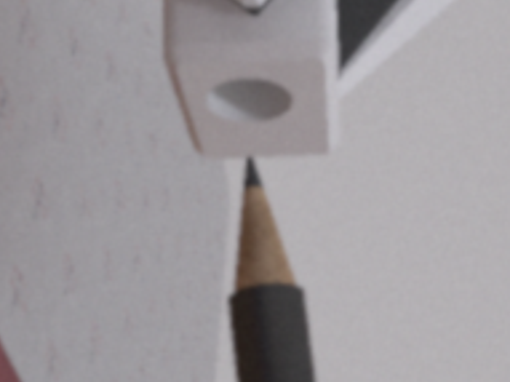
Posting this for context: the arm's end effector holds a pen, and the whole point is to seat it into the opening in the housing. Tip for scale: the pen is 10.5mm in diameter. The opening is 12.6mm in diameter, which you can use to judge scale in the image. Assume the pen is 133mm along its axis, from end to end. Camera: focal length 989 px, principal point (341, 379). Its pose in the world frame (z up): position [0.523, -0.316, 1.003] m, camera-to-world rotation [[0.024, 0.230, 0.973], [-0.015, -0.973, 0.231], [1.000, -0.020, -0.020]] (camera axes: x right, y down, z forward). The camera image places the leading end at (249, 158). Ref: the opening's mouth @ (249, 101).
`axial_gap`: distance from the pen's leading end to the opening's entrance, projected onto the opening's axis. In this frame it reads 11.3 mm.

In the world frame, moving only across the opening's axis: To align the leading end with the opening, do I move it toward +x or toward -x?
+x
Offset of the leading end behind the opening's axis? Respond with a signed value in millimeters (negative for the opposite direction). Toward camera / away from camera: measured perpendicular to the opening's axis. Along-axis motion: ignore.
-5
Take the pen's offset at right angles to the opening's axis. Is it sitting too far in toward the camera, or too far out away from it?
Too far in toward the camera
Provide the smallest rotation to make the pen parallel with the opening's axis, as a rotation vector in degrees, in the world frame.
[5, 0, 0]
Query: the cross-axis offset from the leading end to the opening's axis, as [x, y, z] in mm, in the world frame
[4.6, 0.0, -0.3]
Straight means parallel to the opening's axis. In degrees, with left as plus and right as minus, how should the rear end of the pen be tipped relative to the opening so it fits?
+5°
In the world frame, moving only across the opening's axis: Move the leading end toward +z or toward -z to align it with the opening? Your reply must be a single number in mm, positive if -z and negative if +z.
0
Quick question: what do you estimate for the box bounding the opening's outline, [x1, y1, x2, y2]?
[206, 78, 292, 122]
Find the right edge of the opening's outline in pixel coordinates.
(292, 101)
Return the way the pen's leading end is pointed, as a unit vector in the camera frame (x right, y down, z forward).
[-0.13, -0.96, 0.23]
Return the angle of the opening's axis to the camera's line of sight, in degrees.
61°
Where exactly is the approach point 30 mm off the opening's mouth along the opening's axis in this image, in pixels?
(253, 296)
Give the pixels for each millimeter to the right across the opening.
6.9
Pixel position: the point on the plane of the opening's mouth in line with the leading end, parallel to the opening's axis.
(248, 84)
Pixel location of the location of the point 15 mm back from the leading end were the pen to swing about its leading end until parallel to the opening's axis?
(251, 260)
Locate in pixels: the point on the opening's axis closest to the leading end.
(251, 172)
